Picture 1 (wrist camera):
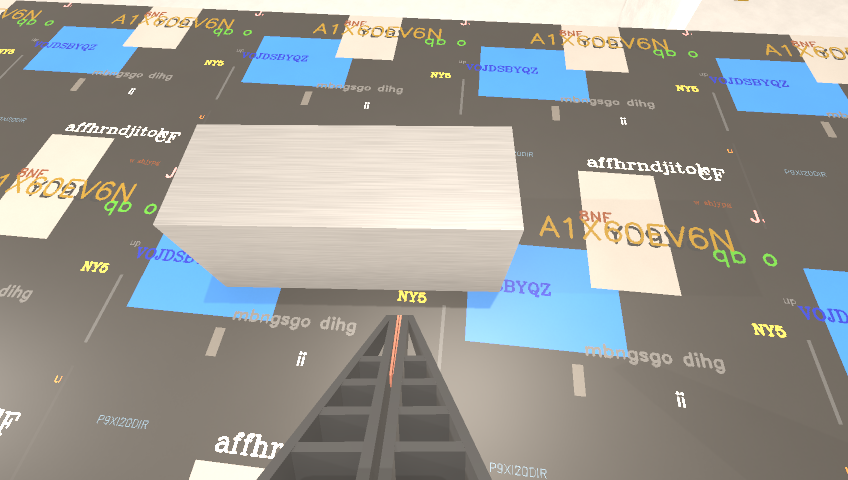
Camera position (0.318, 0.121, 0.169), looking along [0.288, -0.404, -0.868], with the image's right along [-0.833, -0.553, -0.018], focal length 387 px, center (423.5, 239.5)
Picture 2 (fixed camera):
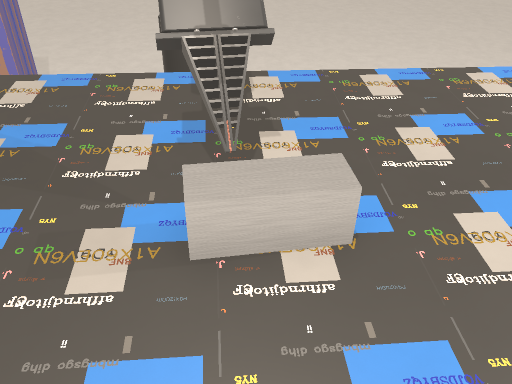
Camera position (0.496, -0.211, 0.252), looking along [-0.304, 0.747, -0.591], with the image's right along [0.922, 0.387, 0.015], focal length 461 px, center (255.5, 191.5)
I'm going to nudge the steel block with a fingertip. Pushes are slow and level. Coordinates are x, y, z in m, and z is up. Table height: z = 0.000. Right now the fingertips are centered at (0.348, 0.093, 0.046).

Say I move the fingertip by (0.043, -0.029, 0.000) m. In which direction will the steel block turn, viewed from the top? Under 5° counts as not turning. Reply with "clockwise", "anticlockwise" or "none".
none

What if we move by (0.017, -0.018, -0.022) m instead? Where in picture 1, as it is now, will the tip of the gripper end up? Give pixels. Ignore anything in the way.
(396, 278)

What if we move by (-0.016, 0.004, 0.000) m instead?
(432, 358)

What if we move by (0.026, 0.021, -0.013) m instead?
(309, 339)
